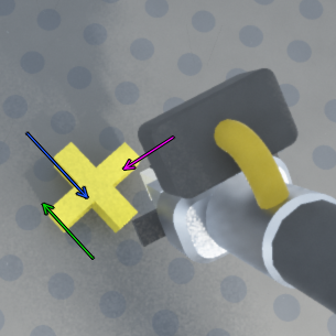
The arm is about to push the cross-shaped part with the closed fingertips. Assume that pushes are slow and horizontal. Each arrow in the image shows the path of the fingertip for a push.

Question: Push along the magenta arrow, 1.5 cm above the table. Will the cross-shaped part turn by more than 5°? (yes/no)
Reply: no
